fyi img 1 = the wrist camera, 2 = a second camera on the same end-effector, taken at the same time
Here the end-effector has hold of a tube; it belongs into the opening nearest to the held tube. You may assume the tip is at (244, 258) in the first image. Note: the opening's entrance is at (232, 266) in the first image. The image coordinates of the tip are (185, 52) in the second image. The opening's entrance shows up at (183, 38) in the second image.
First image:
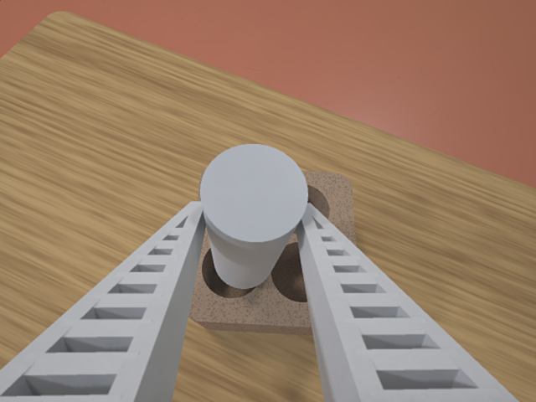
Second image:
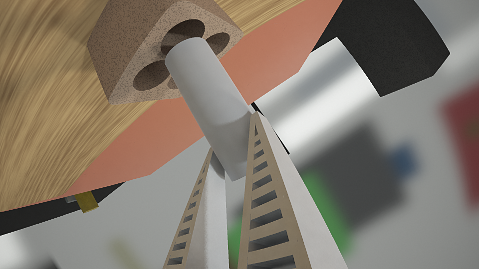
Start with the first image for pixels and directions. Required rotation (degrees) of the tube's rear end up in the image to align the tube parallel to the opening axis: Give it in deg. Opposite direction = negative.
2
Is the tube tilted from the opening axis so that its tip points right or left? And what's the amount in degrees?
left, 3 deg
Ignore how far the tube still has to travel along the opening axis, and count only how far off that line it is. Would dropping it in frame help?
Yes
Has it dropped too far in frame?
No
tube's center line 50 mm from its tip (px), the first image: (249, 222)
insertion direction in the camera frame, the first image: [-0.05, 0.41, 0.91]
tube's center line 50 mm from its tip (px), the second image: (229, 126)
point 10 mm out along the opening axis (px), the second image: (191, 50)
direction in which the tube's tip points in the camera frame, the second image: [-0.51, -0.85, 0.08]
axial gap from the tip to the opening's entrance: 6.3 mm
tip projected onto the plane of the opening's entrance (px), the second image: (180, 45)
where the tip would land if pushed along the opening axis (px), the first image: (244, 262)
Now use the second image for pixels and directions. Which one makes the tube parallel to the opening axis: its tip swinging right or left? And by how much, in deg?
left, 3 deg
